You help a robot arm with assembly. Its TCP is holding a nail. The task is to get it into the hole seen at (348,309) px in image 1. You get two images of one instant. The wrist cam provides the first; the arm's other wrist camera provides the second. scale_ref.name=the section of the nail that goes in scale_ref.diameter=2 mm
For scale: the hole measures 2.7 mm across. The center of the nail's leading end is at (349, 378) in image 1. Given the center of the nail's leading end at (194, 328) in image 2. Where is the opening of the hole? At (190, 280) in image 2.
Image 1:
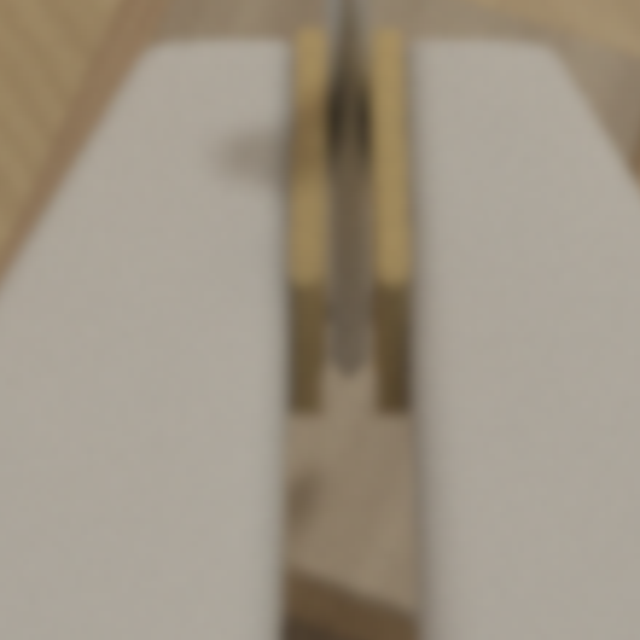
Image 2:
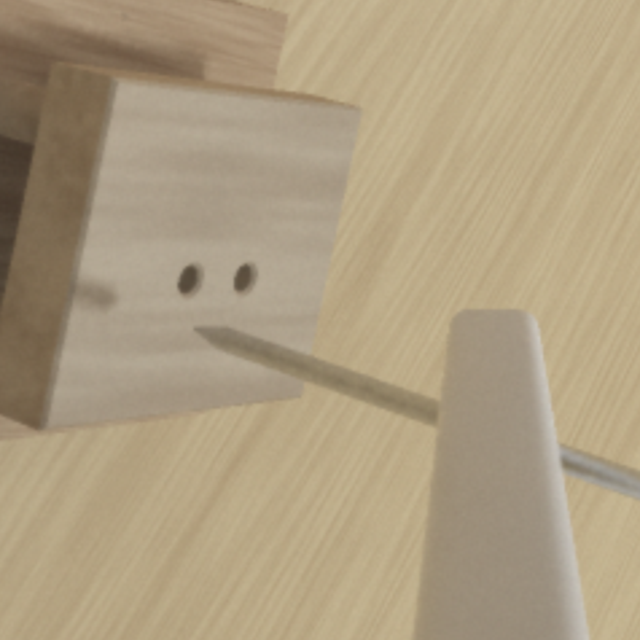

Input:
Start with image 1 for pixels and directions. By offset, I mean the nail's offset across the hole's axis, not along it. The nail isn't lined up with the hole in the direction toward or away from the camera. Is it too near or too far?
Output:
Too near
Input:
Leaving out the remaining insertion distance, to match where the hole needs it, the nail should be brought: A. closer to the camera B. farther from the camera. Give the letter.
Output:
B
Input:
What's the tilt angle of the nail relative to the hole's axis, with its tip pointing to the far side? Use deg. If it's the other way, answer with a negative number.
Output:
0
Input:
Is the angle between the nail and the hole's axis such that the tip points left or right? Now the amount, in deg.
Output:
0 deg
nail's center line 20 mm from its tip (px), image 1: (349, 215)
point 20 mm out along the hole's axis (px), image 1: (348, 148)
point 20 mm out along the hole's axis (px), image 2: (373, 341)
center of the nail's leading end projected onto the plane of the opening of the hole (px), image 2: (138, 308)
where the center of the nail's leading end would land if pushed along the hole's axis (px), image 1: (349, 423)
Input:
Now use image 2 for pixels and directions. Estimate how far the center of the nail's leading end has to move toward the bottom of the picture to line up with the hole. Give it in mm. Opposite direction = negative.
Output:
-4
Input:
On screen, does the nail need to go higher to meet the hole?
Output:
Yes
